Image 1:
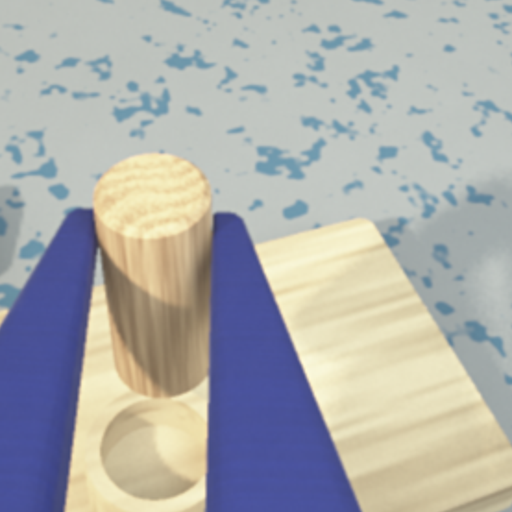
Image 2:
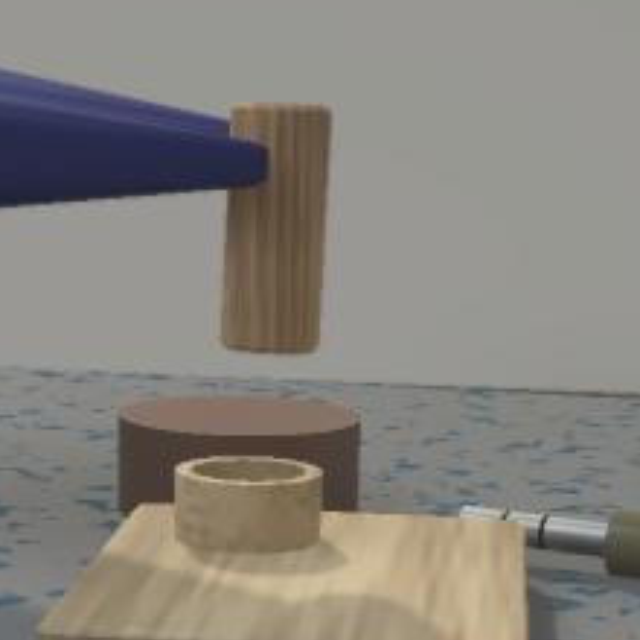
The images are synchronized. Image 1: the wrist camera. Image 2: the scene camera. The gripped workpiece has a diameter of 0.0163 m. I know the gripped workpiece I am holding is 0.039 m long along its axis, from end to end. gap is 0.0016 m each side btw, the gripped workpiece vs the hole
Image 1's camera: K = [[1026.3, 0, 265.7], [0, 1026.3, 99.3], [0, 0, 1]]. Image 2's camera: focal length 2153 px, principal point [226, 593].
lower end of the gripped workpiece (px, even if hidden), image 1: [164, 358]
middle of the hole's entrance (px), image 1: [157, 447]
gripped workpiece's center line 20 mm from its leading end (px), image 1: [158, 279]
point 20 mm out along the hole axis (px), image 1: [156, 380]
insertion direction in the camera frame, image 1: [-0.07, 0.75, 0.65]
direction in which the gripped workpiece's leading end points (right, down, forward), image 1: [-0.02, 0.76, 0.65]
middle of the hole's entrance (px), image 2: [248, 470]
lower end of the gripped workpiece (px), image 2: [269, 349]
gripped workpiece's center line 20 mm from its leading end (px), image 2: [275, 226]
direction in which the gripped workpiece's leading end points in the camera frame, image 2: [-0.05, 0.98, 0.20]
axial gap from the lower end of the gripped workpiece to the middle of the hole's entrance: 20.6 mm
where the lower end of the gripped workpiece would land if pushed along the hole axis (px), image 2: [266, 473]
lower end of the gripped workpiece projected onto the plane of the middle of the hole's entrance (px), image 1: [164, 427]
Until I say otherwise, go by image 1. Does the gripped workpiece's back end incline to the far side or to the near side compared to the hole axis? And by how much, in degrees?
0.5° to the far side
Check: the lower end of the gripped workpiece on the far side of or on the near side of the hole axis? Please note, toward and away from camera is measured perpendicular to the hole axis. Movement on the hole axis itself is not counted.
far side
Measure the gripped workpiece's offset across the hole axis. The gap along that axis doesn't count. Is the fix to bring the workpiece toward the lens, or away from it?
Toward the lens, 3.8 mm.
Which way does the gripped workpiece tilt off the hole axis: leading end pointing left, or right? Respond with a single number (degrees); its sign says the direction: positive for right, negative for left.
+2.7
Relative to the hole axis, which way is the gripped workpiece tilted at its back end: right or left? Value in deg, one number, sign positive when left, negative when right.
+2.7
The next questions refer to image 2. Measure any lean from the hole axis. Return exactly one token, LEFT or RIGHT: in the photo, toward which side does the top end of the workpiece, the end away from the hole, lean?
RIGHT
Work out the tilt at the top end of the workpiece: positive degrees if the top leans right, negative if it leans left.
+1.6°
